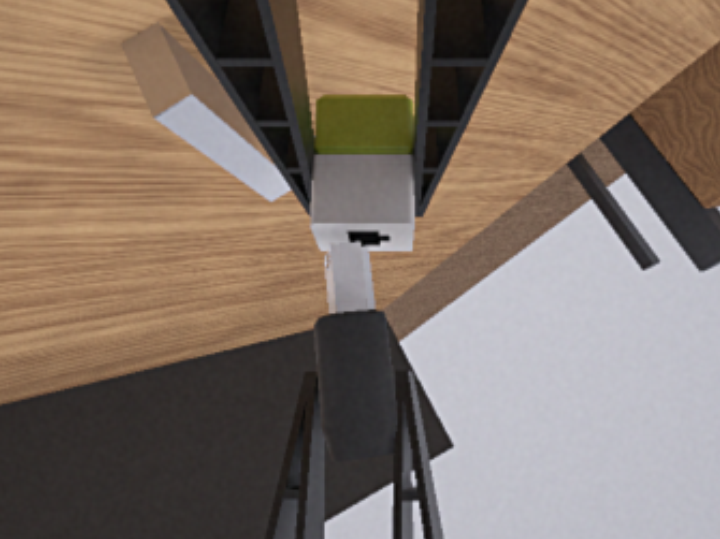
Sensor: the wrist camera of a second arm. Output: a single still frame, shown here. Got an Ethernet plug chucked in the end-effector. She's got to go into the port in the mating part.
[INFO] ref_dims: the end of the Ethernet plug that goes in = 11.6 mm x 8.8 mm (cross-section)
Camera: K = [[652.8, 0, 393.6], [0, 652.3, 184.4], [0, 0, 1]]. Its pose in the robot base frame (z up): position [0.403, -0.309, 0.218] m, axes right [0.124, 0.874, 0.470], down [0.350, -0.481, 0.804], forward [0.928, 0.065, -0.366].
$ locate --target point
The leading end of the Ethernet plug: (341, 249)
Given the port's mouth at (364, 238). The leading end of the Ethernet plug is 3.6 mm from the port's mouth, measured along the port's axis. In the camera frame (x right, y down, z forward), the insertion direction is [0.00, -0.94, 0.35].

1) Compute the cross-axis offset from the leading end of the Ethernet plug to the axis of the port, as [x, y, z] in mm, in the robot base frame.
[4.2, 3.7, 2.0]
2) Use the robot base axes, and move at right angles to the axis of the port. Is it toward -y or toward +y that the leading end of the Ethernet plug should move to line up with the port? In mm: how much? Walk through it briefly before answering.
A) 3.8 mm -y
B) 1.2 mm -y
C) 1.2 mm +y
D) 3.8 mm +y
Move to the right ≈ 5.0 mm, along [0.19, 0.87, 0.46]
Move further from the camera ≈ 3.3 mm, along [0.98, -0.17, -0.09]
y: 5.0 × 0.87 + 3.3 × -0.17 = 3.8 mm
Final answer: D
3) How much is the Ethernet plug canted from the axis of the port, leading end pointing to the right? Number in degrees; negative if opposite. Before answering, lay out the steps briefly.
Leading end at (341, 249)
30 mm back along its center line: (356, 390)
If it were straight, that would be at (337, 391)
The difference has a component of 18.4 px to the right
At about 4.89 px/mm, that's 18.4 / 4.89 = 3.8 mm
Its rear end leans asin(3.8 / 30) = 7° that way, so its leading end points to the left
Final answer: -7
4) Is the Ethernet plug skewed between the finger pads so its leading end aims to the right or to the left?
left
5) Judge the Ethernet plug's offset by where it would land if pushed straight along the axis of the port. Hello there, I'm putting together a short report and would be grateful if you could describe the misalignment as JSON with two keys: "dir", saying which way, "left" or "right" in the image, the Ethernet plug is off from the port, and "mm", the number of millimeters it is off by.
{"dir": "left", "mm": 5.0}
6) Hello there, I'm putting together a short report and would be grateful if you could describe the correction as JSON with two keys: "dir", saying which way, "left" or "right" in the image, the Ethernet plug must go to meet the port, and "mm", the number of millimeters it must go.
{"dir": "right", "mm": 5.0}
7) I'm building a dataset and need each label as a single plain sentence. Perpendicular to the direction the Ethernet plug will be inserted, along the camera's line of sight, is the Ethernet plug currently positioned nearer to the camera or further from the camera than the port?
It is positioned nearer to the camera.
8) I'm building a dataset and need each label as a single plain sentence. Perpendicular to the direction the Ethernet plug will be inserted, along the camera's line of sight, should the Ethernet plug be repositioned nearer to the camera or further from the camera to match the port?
It should be repositioned further from the camera.
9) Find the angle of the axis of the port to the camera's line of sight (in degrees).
74
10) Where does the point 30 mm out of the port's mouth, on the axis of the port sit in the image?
(362, 375)
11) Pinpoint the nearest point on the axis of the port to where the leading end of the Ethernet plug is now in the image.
(364, 254)
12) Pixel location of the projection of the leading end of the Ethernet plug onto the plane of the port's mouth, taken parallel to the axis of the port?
(342, 234)
